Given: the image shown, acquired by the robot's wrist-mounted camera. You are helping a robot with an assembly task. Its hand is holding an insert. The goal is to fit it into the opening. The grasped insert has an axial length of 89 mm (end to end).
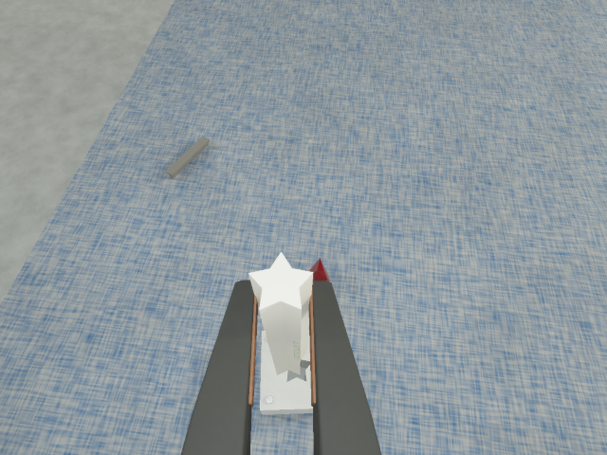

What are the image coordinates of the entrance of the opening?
(296, 367)
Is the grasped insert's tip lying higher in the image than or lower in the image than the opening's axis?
lower
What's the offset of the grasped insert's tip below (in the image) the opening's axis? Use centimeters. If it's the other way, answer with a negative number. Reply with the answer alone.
+0.84
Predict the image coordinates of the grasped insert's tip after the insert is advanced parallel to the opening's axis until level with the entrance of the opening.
(288, 381)
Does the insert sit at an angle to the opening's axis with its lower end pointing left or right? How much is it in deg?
right, 1.5°
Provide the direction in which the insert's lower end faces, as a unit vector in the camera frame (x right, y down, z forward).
[-0.01, 0.52, 0.85]
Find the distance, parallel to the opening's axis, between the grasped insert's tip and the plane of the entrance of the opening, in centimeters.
Hard to tell when looking along the axis: roughly 4.70 to 7.30 cm. A look from the side would settle it.
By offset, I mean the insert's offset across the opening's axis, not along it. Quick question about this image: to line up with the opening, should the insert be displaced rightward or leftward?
It should be displaced rightward.
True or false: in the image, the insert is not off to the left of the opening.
False
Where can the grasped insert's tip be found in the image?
(288, 358)
